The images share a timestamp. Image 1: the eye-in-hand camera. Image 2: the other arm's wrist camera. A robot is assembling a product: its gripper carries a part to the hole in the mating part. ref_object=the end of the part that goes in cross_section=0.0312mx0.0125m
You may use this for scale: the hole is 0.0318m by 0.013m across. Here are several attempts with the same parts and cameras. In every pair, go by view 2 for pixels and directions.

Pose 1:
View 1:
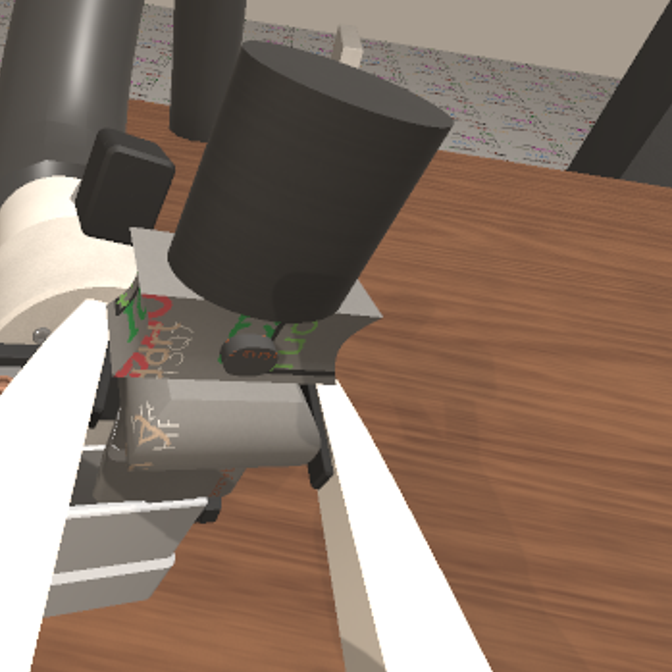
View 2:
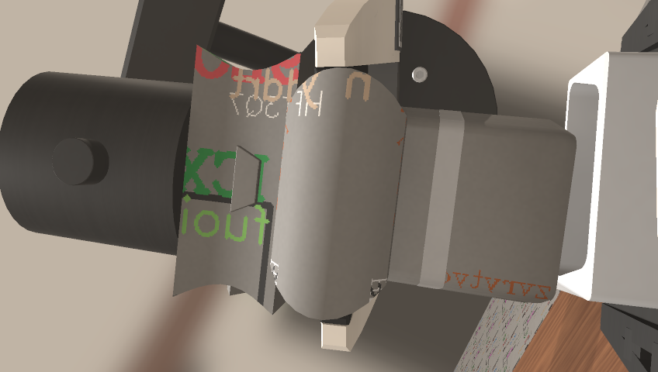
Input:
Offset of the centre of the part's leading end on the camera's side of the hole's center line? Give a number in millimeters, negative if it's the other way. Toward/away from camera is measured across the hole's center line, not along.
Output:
-1.2
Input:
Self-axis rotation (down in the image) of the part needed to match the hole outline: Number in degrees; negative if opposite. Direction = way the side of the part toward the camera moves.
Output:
-3
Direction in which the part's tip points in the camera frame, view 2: [0.98, 0.12, -0.19]

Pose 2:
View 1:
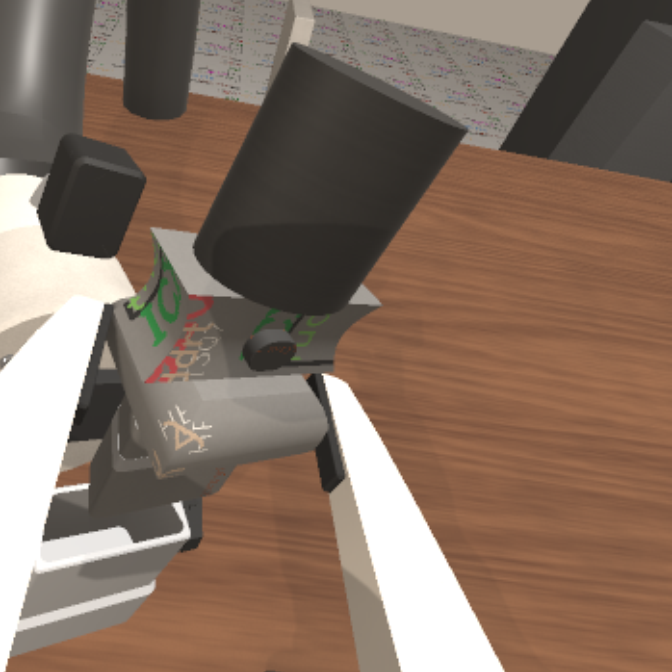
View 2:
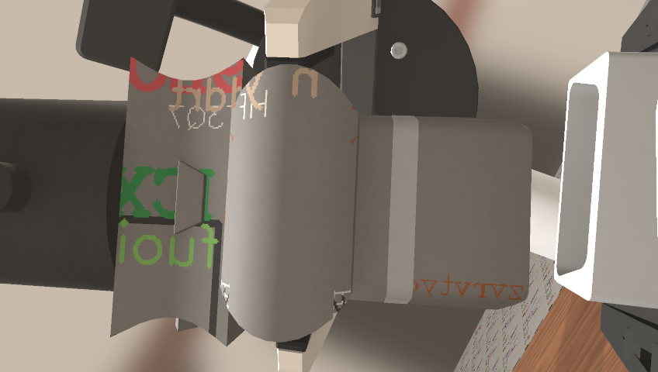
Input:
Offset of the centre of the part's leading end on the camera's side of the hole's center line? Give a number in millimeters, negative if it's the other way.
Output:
+2.4
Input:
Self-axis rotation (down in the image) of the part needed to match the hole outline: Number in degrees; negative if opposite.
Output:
+2
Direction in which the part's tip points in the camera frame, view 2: [0.99, 0.04, -0.11]

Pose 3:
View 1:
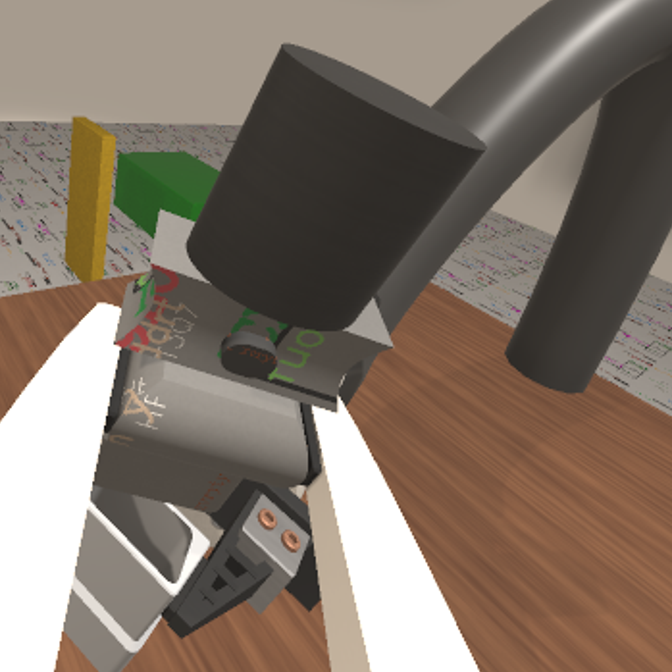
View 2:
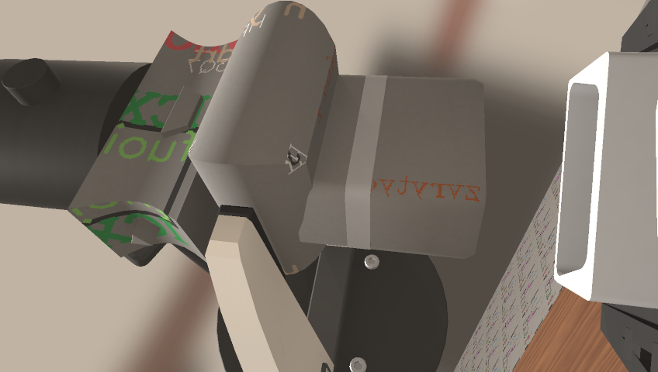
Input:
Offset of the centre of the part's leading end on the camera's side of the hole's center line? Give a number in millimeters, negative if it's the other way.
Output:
-0.7
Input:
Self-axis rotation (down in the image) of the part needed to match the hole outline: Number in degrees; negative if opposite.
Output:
+33
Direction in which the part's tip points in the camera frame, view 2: [0.98, 0.08, -0.19]

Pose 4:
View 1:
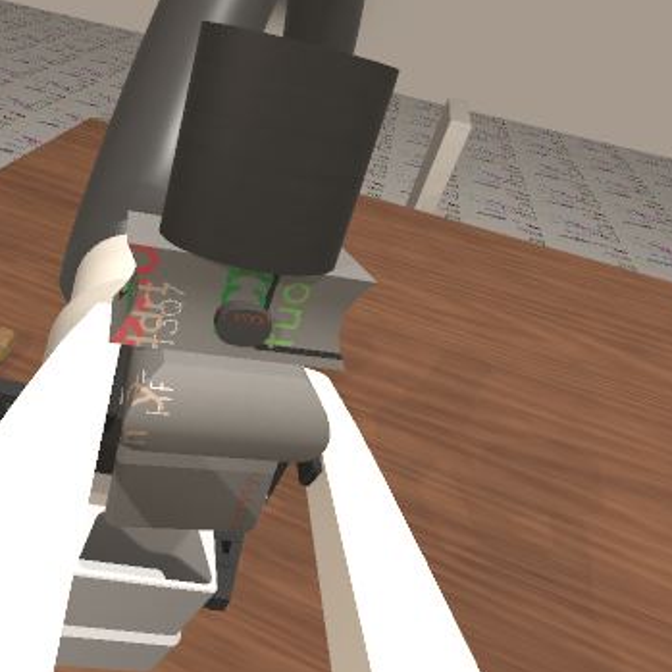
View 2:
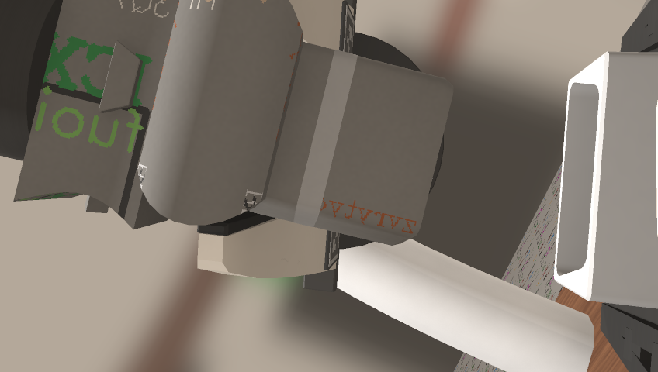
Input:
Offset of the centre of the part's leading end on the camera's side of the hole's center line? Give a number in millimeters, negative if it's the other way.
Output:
-2.3
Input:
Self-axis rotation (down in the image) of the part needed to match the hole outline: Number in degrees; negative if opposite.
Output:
0
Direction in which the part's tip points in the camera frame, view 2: [0.97, 0.24, 0.04]
